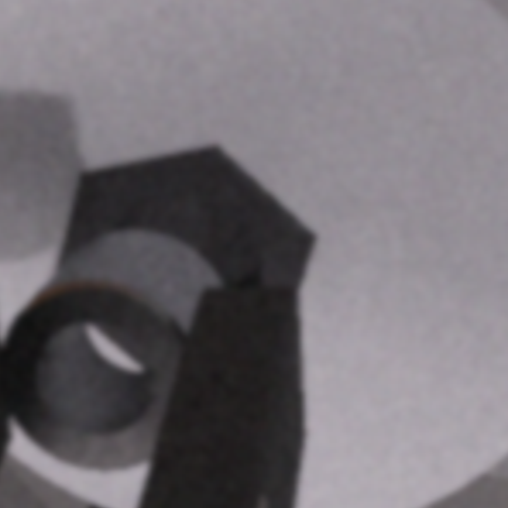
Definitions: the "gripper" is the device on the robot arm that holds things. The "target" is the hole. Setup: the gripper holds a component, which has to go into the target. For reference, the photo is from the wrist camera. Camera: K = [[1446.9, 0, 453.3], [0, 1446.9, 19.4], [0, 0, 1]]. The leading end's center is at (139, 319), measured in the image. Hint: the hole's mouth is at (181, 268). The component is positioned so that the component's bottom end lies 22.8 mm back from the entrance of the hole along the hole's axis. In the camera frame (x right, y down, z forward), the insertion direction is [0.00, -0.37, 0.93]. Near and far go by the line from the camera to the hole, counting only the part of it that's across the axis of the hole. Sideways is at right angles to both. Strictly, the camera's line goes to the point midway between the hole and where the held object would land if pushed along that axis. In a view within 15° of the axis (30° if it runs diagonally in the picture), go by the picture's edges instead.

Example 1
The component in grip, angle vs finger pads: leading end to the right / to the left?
Right
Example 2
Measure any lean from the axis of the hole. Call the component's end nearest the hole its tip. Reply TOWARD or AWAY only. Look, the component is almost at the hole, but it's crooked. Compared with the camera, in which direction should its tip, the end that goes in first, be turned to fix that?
TOWARD
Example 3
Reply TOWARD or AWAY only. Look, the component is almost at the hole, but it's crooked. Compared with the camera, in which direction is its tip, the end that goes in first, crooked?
AWAY
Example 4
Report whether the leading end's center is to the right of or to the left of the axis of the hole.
Left
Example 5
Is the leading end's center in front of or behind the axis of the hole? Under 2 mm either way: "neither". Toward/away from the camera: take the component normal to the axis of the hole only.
In front
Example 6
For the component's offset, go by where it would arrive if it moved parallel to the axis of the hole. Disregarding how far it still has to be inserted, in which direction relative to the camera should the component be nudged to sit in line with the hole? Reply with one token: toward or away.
away
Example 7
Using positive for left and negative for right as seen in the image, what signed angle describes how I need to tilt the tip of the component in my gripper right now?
7°
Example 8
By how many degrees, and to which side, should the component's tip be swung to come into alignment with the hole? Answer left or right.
7 degrees, left
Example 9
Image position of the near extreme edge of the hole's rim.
(205, 201)
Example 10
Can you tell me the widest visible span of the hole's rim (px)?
163
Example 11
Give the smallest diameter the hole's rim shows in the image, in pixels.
138
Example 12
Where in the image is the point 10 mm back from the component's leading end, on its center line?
(111, 358)
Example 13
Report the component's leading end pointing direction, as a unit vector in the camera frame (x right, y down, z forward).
[0.06, -0.17, 0.98]
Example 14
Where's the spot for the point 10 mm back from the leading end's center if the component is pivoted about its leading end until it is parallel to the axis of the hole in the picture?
(118, 377)
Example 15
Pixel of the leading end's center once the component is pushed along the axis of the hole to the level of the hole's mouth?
(178, 209)
